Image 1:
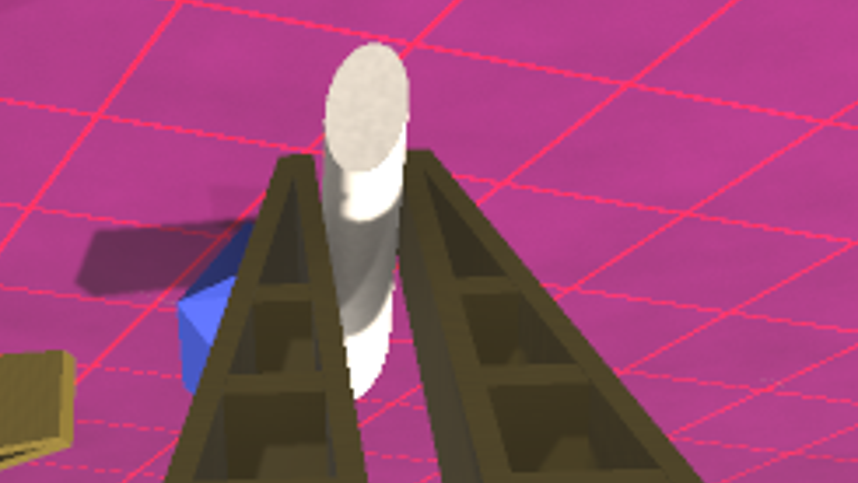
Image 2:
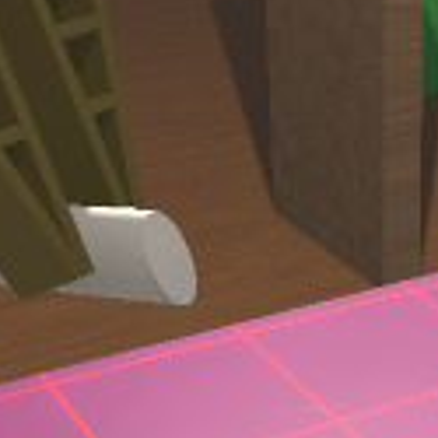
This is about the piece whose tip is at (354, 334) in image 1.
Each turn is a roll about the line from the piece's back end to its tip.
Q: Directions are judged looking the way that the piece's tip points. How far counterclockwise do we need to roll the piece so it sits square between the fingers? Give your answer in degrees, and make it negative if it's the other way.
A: 15
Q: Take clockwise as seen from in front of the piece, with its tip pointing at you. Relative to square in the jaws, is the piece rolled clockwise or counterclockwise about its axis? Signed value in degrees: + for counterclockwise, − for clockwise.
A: 15
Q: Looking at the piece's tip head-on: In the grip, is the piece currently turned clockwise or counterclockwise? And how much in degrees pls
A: Counterclockwise, 15°
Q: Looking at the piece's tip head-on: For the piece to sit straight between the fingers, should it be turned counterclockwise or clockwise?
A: Clockwise
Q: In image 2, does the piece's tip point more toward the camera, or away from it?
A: Toward
